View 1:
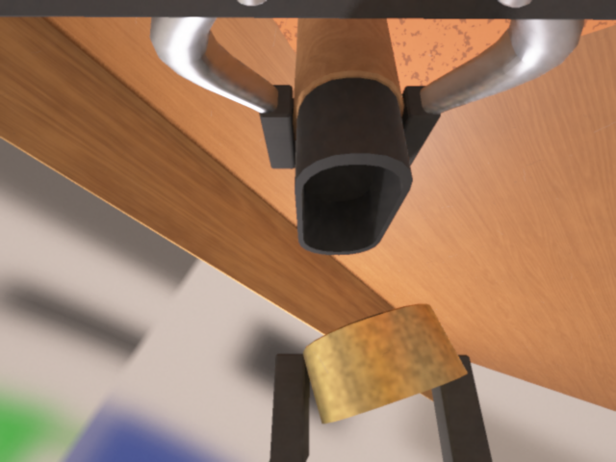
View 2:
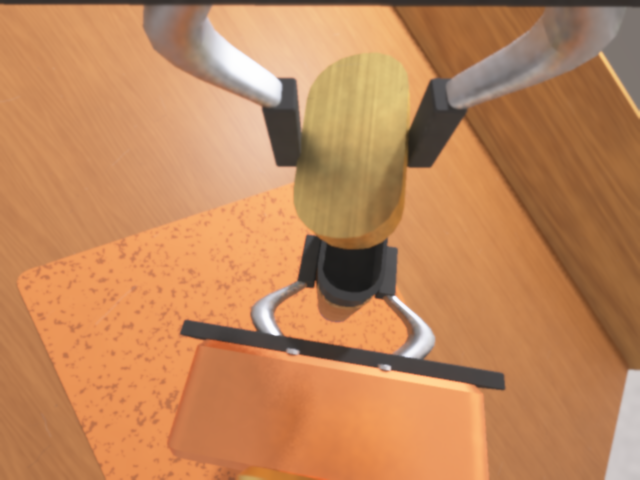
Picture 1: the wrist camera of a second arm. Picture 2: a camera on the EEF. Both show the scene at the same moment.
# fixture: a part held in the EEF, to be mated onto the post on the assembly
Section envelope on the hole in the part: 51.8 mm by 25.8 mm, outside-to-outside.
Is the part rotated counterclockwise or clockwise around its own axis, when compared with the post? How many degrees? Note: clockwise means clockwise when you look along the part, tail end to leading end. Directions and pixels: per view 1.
counterclockwise, 1°
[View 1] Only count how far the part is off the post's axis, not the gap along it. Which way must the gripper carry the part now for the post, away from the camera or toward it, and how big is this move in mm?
Toward the camera, 13.0 mm.
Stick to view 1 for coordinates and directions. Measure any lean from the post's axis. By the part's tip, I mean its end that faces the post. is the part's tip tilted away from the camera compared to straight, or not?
yes
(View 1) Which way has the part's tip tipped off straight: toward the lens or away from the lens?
Away from the lens, by 4°.
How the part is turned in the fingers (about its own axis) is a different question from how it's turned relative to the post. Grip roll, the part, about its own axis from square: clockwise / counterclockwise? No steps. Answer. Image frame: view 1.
clockwise
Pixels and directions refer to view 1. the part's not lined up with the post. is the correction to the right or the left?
to the left
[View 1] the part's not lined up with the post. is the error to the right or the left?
to the right
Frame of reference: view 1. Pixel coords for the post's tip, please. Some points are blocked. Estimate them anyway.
[344, 220]
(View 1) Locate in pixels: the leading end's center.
[358, 343]
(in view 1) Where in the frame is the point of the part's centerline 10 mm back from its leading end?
[374, 385]
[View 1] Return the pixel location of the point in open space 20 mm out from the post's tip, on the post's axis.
[348, 296]
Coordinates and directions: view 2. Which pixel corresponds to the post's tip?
[355, 234]
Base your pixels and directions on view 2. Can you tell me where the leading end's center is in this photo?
[358, 162]
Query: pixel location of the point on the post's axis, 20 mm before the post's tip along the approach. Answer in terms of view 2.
[362, 213]
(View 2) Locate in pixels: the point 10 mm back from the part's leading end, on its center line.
[351, 144]
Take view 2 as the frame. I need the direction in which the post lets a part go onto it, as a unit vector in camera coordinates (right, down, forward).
[0.00, 0.32, 0.95]
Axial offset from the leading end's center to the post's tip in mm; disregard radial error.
29.2 mm
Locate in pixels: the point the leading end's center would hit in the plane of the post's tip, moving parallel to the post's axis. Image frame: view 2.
[349, 204]
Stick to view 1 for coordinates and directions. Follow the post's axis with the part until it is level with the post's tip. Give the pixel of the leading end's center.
[352, 239]
